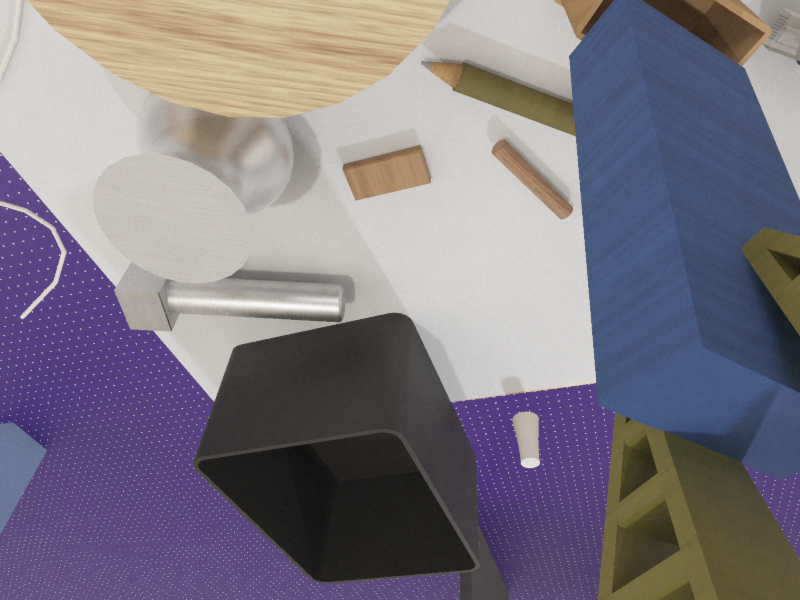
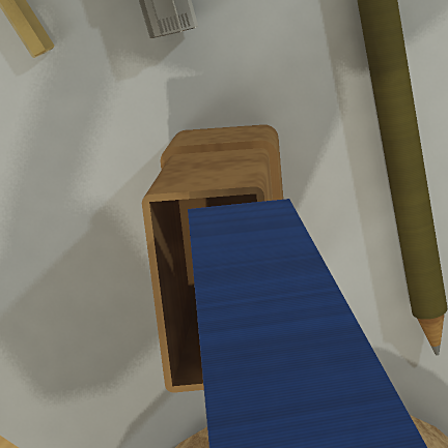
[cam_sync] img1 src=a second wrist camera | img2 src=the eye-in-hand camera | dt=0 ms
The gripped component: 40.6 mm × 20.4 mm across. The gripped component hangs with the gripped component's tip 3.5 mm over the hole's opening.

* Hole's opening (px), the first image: [672, 32]
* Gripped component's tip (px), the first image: [655, 62]
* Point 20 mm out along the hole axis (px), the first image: [694, 63]
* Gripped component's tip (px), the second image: [246, 297]
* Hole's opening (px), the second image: [213, 292]
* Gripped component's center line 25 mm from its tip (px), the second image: [260, 353]
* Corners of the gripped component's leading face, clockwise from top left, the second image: [187, 209], [289, 198], [299, 377], [204, 392]
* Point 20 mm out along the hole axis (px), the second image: [202, 336]
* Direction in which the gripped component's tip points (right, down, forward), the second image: [-0.24, -0.22, 0.95]
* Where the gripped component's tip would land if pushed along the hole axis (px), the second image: [247, 290]
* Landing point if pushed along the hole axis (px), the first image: [652, 56]
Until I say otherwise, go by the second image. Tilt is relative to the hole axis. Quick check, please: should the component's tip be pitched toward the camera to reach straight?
Yes
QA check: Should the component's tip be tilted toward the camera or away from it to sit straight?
The tip should be tilted 2° toward the camera.
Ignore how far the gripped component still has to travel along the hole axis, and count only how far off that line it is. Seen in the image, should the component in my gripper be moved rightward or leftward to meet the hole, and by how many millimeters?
Leftward, 6.9 mm
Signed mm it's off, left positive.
-6.9 mm
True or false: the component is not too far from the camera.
True
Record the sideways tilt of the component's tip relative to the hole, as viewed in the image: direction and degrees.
Left, 9°
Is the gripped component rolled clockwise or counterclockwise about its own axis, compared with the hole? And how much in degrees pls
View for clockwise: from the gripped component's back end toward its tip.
Clockwise, 1°
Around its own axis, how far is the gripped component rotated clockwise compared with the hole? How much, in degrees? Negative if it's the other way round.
1
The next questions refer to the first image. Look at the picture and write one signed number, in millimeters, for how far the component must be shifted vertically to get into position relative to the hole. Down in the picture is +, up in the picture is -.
-6.3 mm
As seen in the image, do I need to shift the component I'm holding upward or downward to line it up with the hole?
upward
